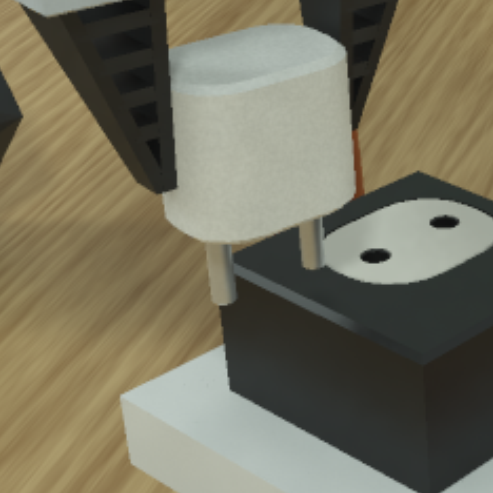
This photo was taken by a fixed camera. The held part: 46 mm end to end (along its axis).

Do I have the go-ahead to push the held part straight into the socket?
No. Twist the held part 6 deg anticlockwise, as seen from its back end. Move the held part 0.0270 m to the right and 0.0204 m away from the viewer. Then push it straight in.
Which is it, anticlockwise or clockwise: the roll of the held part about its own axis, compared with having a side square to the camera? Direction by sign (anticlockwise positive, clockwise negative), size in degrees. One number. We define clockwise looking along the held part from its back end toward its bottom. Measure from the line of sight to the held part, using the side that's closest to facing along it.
30
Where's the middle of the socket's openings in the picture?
(410, 238)
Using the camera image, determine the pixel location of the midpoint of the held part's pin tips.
(270, 283)
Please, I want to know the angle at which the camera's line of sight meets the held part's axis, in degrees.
61 deg
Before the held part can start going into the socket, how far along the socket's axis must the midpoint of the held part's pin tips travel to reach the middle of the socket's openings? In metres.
0.0039 m
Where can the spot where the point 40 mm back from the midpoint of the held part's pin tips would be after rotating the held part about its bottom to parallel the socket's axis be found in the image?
(249, 83)
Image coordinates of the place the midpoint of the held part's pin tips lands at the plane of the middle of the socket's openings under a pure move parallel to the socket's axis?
(272, 301)
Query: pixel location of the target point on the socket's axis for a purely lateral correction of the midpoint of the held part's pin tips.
(409, 221)
